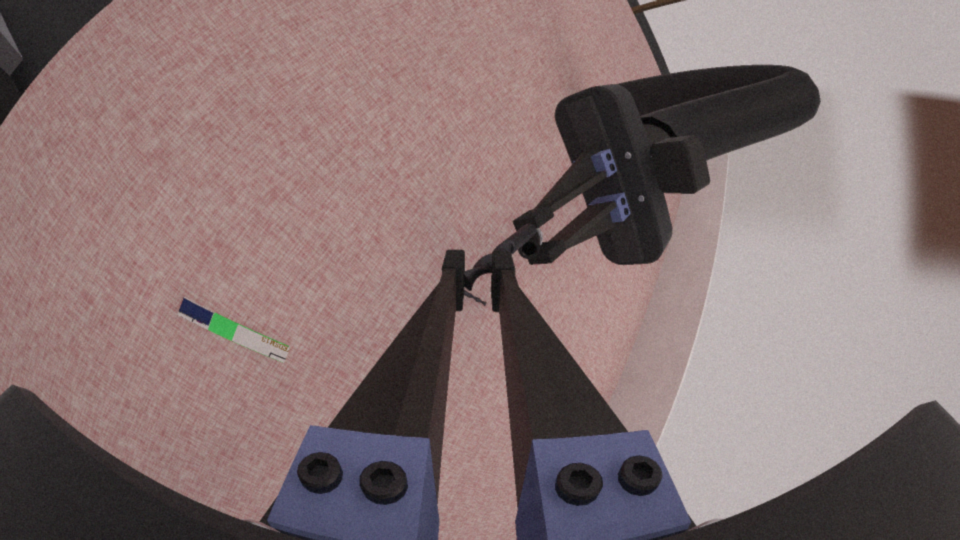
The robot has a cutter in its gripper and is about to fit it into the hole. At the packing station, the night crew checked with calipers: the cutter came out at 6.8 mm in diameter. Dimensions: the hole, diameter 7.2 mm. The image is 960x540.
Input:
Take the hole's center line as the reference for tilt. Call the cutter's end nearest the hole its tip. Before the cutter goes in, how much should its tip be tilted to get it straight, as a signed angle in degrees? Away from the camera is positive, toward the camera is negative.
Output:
+1.9°
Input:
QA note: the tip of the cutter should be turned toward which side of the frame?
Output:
Left
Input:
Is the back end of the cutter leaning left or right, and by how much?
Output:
Left, 15.2°
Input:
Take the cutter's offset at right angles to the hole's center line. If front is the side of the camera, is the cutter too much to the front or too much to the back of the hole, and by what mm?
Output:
Too much to the front, 10.5 mm.
